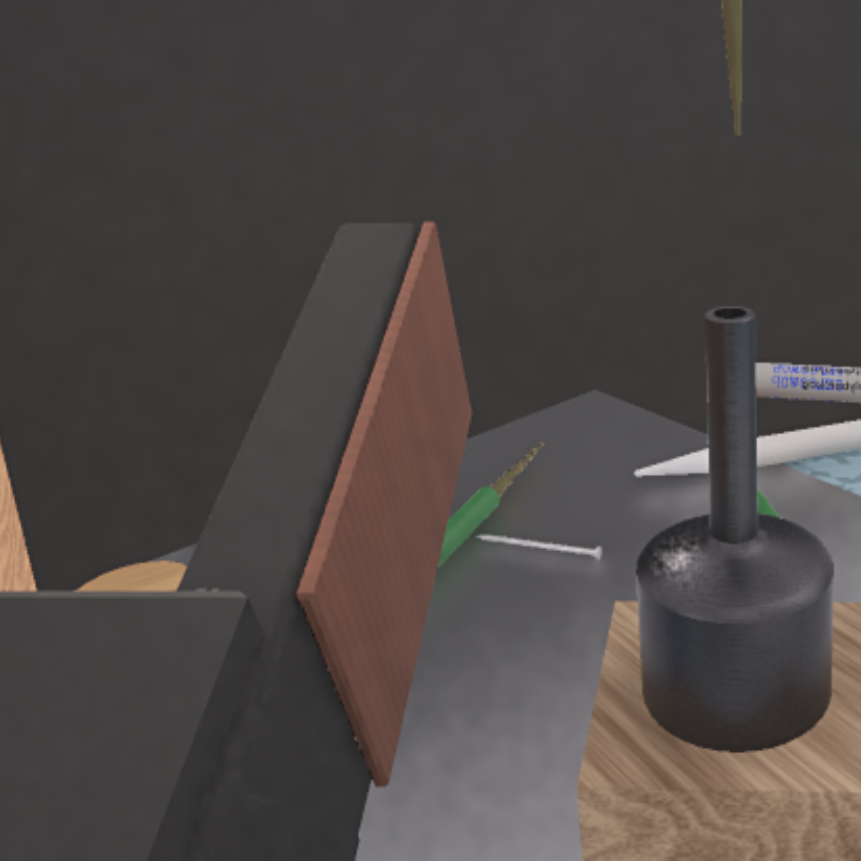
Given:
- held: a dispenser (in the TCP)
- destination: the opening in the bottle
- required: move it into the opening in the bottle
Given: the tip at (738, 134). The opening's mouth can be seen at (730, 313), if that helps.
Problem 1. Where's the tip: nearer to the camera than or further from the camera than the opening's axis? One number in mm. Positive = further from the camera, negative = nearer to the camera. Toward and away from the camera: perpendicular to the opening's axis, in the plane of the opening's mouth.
-0.7
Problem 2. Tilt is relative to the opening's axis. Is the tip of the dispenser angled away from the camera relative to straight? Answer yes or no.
yes
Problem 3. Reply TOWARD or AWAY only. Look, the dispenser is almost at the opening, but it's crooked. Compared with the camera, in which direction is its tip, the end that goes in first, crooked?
AWAY
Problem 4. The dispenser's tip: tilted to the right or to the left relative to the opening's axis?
right
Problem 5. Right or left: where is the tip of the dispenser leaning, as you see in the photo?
right
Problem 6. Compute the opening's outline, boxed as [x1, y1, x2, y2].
[713, 308, 746, 318]
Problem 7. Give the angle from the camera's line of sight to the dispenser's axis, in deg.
73°
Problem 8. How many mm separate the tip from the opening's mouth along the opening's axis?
40.4 mm
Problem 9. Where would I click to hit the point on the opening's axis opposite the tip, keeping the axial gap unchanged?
(727, 134)
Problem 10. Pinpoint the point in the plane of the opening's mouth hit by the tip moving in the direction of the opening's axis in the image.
(740, 314)
